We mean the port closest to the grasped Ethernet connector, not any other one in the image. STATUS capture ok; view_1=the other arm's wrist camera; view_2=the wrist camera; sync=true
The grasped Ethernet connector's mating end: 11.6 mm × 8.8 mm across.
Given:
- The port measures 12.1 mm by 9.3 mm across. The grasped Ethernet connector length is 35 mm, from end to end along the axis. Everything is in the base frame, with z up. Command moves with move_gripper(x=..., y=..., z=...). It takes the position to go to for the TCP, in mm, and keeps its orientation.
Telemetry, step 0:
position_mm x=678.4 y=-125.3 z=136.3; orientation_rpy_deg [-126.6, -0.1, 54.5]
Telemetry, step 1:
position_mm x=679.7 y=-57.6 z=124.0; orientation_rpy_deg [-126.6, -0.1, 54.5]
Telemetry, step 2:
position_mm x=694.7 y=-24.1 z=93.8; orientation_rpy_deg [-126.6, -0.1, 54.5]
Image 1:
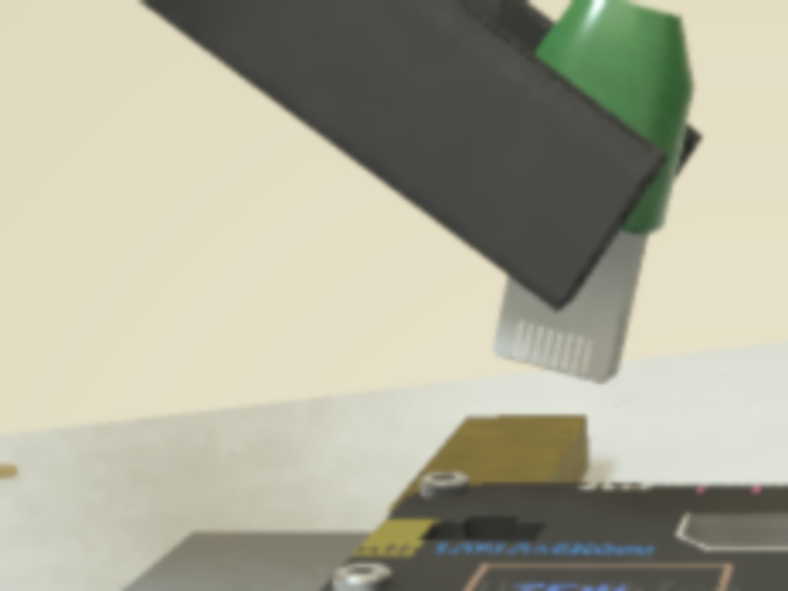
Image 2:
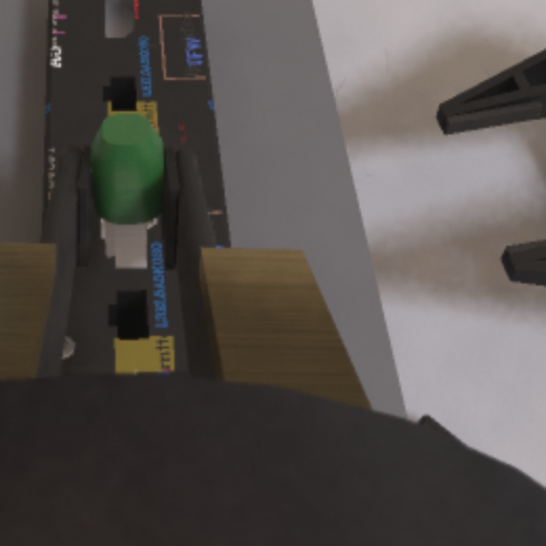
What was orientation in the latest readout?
[-126.6, -0.1, 54.5]
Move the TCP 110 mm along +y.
move_gripper(x=694.7, y=85.9, z=93.8)
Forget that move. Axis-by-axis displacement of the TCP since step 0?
x=16.3 y=101.2 z=-42.5
